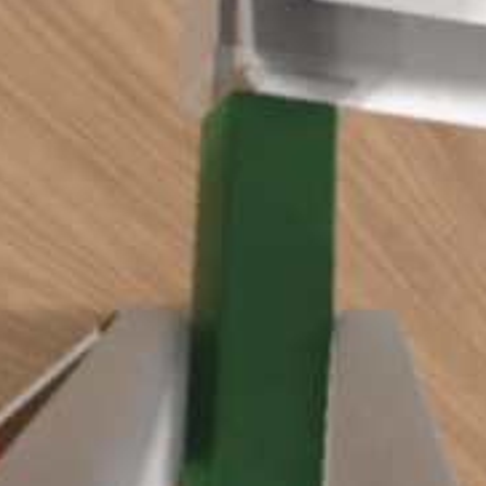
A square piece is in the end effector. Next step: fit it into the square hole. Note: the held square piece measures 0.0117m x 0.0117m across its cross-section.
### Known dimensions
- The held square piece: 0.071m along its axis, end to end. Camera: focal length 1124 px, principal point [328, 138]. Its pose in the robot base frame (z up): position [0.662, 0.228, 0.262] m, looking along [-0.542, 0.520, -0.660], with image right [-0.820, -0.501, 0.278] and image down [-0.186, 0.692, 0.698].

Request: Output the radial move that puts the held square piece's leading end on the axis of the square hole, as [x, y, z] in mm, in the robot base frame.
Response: [0.8, -3.8, 2.1]
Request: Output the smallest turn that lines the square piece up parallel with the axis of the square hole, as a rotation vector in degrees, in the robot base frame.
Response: [3, 1, 0]
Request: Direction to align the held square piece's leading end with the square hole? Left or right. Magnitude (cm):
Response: 0.16 cm right
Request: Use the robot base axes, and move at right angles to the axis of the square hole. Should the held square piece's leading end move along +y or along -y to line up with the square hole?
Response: -y
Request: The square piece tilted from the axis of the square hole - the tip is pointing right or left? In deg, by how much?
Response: 1° right
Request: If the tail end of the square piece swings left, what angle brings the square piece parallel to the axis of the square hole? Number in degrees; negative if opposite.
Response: -1
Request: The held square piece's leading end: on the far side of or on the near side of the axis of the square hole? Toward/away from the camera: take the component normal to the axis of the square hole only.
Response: Far side
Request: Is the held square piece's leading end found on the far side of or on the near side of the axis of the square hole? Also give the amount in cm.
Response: 0.41 cm to the far side
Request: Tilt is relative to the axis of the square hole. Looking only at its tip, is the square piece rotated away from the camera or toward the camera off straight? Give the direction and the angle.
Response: Toward the camera, 3°
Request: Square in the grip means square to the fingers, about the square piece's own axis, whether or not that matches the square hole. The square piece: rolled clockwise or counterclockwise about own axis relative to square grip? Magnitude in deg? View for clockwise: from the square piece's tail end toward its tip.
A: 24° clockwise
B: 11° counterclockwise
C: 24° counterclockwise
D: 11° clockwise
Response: A
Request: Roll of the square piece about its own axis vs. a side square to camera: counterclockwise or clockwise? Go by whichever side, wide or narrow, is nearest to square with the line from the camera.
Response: Clockwise
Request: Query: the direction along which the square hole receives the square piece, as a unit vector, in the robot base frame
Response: [0.00, -0.49, -0.87]
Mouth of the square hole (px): [284, 93]
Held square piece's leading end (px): [268, 110]
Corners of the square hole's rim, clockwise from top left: [239, 62], [364, 79], [323, 120], [208, 106]
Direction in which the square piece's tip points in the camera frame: [0.02, -0.96, 0.28]
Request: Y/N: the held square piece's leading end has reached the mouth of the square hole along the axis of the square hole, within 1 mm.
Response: Yes
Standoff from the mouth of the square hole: 0.04 cm
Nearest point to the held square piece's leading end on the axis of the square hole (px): [283, 97]
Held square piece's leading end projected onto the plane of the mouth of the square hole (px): [268, 107]
